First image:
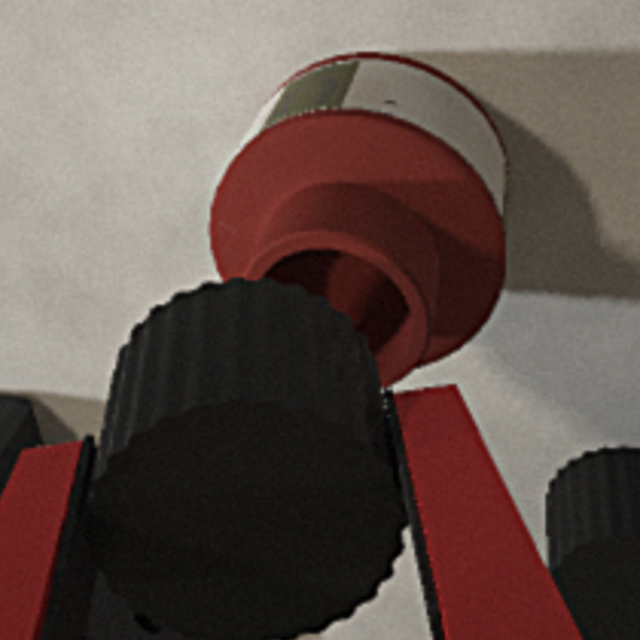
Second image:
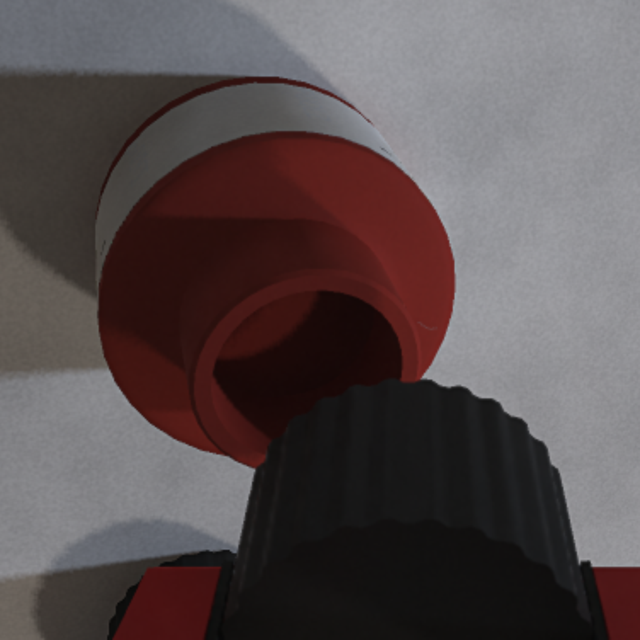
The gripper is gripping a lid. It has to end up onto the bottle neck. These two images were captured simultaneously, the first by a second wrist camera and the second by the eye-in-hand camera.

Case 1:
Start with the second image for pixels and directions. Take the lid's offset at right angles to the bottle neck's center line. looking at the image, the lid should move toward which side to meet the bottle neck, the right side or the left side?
the left side
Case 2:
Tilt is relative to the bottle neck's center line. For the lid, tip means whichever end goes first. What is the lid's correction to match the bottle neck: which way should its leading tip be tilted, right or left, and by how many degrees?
Left, 15 degrees
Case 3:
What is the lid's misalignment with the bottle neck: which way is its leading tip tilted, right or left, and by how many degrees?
Right, 15 degrees
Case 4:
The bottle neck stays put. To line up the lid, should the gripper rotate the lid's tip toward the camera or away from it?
Rotate the tip 6° toward the camera.
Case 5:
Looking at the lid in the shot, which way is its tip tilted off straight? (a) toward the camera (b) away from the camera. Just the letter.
b
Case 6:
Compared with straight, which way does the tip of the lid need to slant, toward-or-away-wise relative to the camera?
Toward the camera
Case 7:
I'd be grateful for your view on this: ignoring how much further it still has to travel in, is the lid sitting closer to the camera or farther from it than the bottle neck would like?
farther
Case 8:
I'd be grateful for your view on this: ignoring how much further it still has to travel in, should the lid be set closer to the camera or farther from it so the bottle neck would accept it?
closer
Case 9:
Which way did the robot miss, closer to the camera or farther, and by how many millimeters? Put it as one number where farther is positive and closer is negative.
+6.6 mm
